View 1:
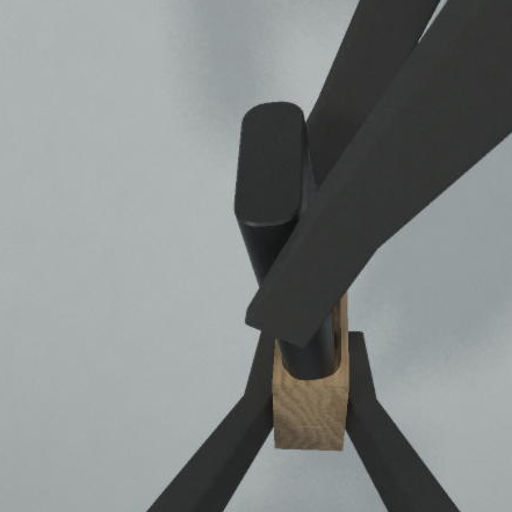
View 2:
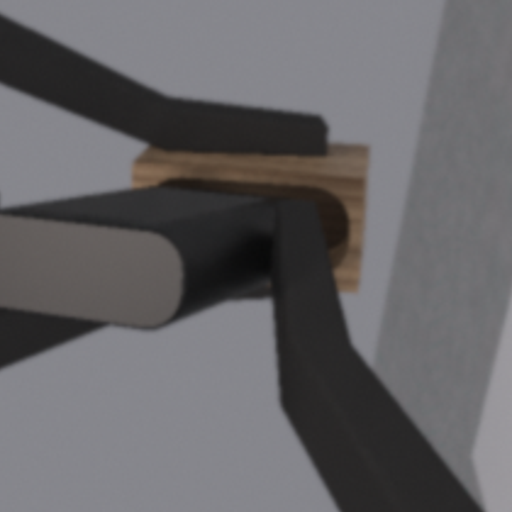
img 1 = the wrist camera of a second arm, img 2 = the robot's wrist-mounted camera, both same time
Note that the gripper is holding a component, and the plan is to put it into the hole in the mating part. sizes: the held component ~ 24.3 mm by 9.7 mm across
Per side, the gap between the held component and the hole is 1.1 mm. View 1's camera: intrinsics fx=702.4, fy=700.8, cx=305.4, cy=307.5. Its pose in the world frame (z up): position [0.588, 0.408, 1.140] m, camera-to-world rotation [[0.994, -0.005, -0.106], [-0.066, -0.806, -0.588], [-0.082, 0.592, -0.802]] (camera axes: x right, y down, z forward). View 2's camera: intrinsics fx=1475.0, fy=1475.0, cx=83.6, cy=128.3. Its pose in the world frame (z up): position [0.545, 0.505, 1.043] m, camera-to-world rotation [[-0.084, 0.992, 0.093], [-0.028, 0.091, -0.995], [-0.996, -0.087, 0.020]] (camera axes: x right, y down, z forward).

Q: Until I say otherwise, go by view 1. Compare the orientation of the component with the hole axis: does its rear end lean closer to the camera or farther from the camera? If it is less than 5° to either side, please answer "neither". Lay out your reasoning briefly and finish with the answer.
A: Tip at (310, 326)
30 mm back along its center line: (288, 236)
If it were straight, that would be at (313, 210)
The difference has a component of 22.4 px closer to the camera
At about 3.82 px/mm, that's 22.4 / 3.82 = 5.9 mm
Its rear end leans asin(5.9 / 30) = 11° that way, so its tip points farther from the camera
So: closer
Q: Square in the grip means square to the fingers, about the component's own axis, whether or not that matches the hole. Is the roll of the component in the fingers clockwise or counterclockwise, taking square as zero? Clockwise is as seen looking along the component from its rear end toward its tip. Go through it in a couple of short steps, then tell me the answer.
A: Across its tip, its midline runs from (287, 327) to (334, 325)
Square in the fingers, that would run from (287, 328) to (334, 324)
So it's rolled about 2° clockwise
So: clockwise
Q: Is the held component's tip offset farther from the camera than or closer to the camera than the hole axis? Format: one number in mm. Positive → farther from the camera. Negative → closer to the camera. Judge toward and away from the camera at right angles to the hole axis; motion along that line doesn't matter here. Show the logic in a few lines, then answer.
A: View 1: tip at (310, 326), hole at (312, 328)
View 2: tip at (222, 228), hole at (244, 227)
Let g be the gap along the axis, d the offset away from view 1's camera, and s the offset to the right in view 1
s ≈ -0.4 mm
In view 1 it looks 0.3 mm out along the axis: 0.66 g + 0.75 d = 0.3
In view 2 it looks -2.4 mm across the axis (right is positive): 0.93 d + 0.38 s = -2.4
Solving: g = 3.2 mm, d = -2.4 mm
So: -2.4
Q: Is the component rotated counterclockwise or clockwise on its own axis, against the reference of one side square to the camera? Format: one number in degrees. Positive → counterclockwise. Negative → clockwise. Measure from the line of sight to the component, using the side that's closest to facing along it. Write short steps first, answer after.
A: Across its tip, its midline runs from (287, 327) to (334, 325)
Square to the camera, that would run from (287, 332) to (333, 321)
So it's rolled about 12° clockwise
So: -12
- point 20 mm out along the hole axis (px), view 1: (314, 257)
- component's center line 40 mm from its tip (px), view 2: (99, 260)
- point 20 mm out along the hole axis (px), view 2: (225, 267)
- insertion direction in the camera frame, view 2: [0.21, -0.17, 0.96]
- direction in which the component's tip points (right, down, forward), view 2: [0.40, -0.02, 0.92]
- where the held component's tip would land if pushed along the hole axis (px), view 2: (225, 223)
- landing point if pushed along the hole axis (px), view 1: (310, 336)
